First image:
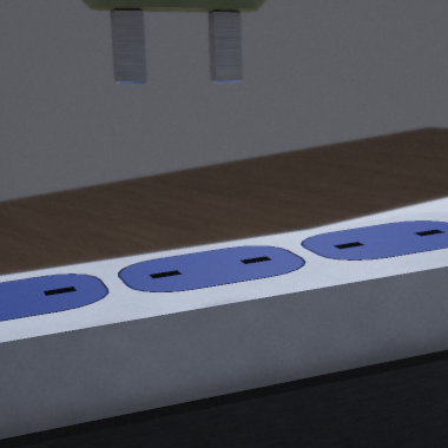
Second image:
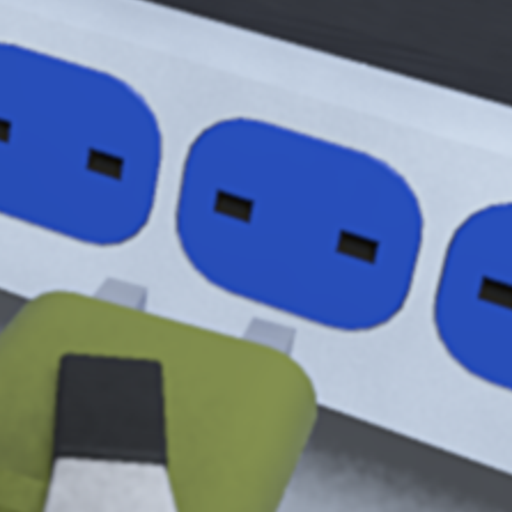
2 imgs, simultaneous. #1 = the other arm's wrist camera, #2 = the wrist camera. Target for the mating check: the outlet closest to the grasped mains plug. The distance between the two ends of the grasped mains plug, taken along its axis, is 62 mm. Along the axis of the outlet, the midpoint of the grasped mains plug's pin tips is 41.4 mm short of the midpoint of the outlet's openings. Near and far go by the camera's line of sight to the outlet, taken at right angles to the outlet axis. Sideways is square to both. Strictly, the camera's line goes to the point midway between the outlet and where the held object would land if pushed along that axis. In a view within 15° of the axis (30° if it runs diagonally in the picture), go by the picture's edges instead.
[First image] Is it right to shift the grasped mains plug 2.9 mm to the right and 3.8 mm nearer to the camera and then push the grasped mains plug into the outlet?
Not yet. Tilt the grasped mains plug's tail end 3.6° to the left and 4.1° nearer to the camera, pivoting on its tip. Then make that move, and slide it straight in.
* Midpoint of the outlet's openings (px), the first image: (211, 267)
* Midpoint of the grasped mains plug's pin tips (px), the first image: (179, 83)
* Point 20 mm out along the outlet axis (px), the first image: (202, 181)
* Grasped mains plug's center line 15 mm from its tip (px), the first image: (176, 11)
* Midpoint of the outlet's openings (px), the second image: (294, 226)
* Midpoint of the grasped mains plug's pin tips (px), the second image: (199, 313)
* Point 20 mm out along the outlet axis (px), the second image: (255, 278)
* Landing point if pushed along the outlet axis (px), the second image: (288, 199)
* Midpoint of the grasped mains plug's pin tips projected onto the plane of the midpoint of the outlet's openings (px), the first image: (198, 264)

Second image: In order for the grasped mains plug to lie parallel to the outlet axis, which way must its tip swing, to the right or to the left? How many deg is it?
Right, 2.9°
